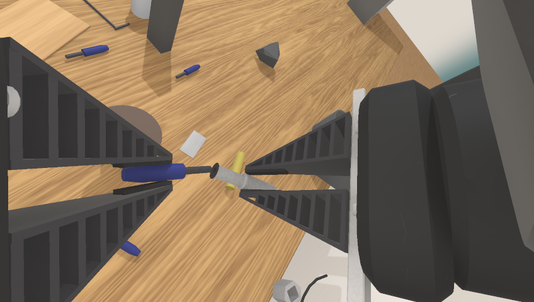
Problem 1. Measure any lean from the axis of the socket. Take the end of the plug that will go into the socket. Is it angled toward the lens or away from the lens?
Away from the lens

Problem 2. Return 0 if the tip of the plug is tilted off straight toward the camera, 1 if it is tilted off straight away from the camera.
1

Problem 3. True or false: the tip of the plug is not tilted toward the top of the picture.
False

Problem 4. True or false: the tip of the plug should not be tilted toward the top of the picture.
True

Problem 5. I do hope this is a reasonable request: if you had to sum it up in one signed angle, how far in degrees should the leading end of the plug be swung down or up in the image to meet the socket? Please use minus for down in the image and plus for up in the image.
-20°
